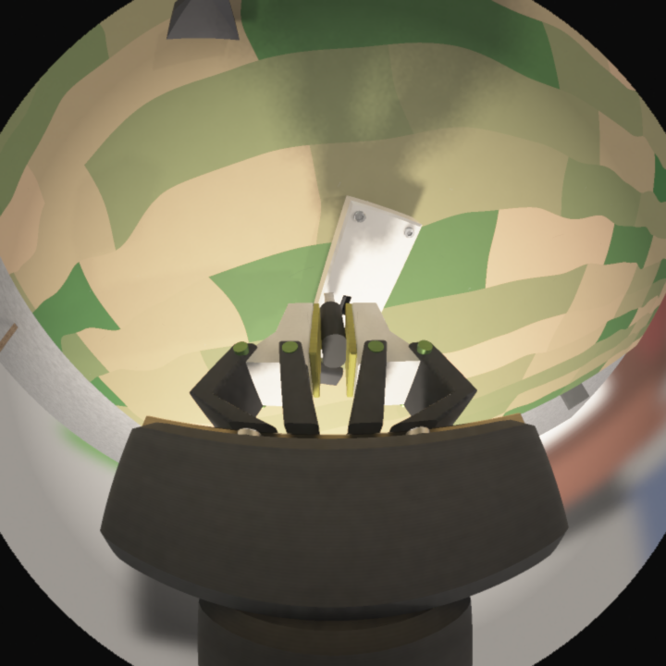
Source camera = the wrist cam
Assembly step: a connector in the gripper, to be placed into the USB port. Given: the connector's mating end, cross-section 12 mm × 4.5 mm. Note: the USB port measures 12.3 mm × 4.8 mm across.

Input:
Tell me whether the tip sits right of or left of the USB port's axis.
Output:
left
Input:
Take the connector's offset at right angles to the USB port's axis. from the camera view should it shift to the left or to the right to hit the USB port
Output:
to the right
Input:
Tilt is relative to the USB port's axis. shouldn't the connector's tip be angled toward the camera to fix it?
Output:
yes
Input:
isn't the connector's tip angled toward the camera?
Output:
no
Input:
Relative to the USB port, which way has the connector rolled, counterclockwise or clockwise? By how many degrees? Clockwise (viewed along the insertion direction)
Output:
counterclockwise, 16°
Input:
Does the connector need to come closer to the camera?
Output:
No.
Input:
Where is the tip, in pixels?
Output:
(328, 303)
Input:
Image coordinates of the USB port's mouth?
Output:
(344, 305)
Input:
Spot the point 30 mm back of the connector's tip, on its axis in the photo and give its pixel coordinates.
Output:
(333, 345)
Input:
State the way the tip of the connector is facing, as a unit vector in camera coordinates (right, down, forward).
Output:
[-0.07, -0.63, 0.77]
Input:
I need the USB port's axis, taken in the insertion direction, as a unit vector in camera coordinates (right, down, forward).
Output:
[-0.08, -0.67, 0.74]
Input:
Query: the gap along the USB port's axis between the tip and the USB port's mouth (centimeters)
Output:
0.53 cm
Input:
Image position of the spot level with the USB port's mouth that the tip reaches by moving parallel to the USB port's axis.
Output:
(328, 297)
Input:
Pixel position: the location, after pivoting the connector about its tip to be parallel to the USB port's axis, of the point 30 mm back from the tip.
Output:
(334, 348)
